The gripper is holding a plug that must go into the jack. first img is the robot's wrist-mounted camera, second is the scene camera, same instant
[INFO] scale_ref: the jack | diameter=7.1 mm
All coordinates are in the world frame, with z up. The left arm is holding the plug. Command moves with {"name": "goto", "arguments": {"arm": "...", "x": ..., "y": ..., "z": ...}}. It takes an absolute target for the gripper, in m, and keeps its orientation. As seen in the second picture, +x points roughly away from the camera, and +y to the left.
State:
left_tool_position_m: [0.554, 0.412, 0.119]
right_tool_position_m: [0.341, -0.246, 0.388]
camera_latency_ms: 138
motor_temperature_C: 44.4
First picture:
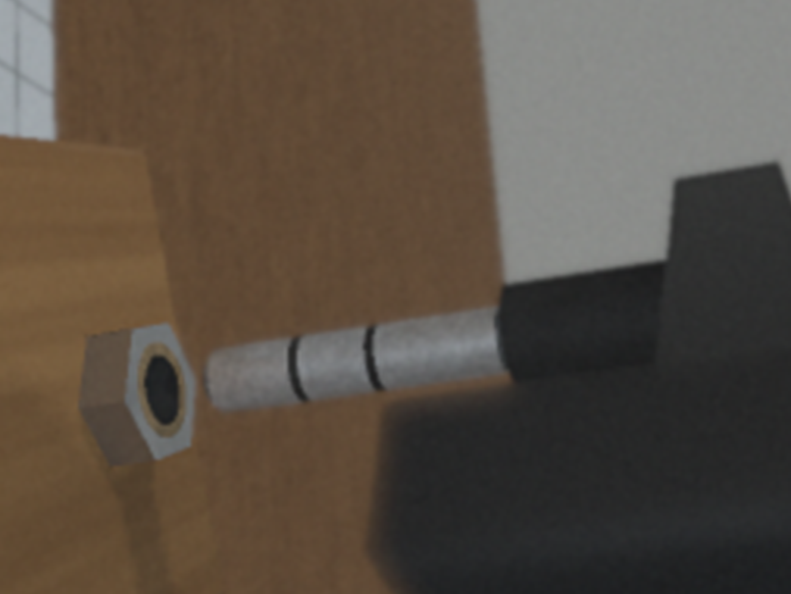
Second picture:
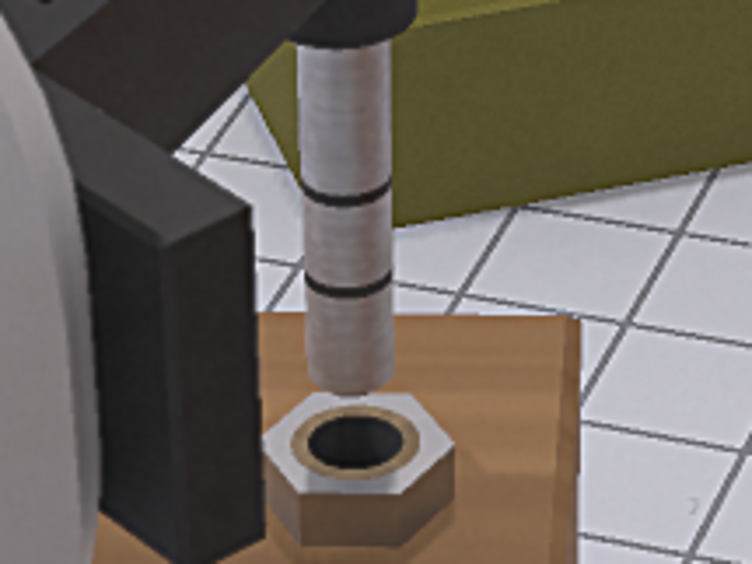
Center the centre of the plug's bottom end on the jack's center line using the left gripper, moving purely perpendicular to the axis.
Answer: {"name": "goto", "arguments": {"arm": "left", "x": 0.554, "y": 0.412, "z": 0.119}}
